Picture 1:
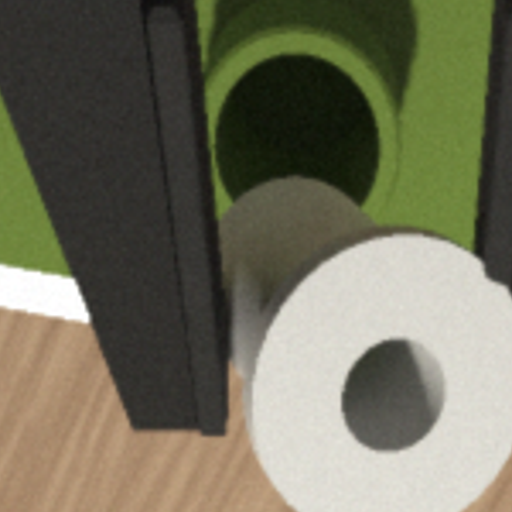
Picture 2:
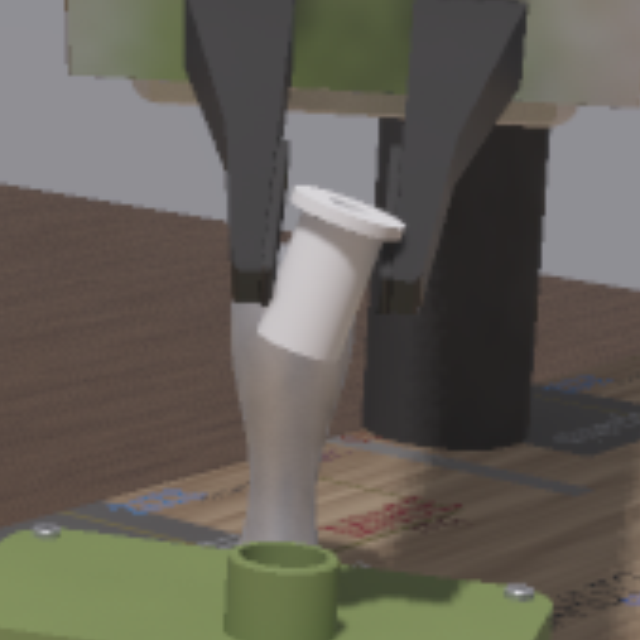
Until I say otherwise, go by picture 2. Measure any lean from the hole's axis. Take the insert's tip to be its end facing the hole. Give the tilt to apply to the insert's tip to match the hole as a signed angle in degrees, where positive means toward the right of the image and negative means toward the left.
+17°

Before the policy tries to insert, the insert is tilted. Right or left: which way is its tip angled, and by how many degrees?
Left, 17 degrees
